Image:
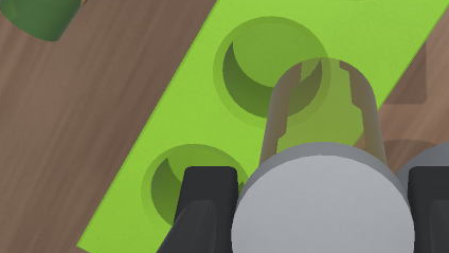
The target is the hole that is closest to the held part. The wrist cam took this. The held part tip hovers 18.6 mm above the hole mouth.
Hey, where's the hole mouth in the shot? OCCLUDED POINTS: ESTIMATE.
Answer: (271, 74)

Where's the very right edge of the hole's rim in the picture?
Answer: (321, 79)

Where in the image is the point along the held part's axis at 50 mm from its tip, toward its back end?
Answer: (323, 212)

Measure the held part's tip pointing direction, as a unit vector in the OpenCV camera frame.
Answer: [0.00, -0.36, 0.93]

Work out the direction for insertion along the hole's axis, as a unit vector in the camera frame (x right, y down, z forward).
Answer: [0.00, -0.36, 0.93]

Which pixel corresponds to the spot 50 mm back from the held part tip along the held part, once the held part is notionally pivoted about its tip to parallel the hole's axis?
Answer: (323, 212)

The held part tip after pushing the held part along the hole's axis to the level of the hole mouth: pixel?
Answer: (322, 80)

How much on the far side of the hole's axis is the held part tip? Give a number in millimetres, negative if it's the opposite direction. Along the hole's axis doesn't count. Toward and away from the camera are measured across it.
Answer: 0.4

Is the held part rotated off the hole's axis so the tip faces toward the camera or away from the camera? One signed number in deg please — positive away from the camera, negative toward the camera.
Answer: 0
